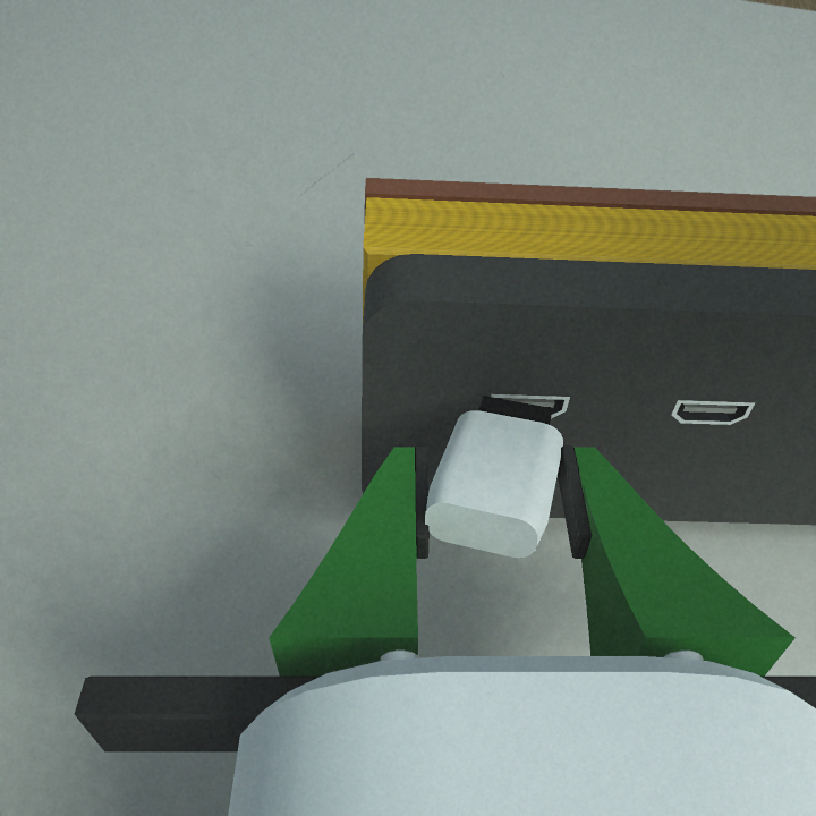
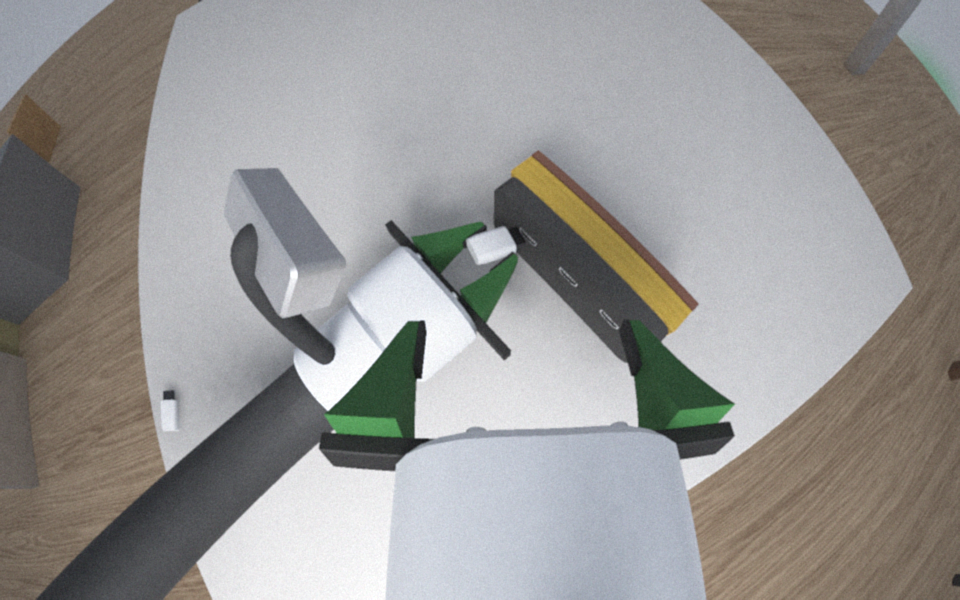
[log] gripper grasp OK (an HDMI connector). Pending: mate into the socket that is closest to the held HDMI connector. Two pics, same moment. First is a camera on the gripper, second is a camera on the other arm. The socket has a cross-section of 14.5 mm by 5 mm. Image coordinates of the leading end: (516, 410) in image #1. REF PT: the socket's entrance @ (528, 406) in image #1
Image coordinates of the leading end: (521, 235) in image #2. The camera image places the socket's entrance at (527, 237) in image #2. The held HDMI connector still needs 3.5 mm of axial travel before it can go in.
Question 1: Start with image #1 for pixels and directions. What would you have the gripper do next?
Swing the HDMI connector's rear end 14° right and 15° to the far side, pivoting on its leading end. Roll it 3° clockwise, as seen from its rear end. Shift the HDMI connector 0.0024 m right and 0.0032 m to the far side. Then guide it straight in.
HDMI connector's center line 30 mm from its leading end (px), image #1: (487, 505)
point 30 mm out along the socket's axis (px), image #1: (547, 525)
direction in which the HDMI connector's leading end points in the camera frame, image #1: [0.28, -0.54, 0.79]
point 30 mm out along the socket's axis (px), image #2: (495, 264)
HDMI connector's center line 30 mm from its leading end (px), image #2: (481, 248)
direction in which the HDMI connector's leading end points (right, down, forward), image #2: [0.90, -0.33, 0.27]
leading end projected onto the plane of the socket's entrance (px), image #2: (525, 232)
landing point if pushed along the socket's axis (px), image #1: (515, 398)
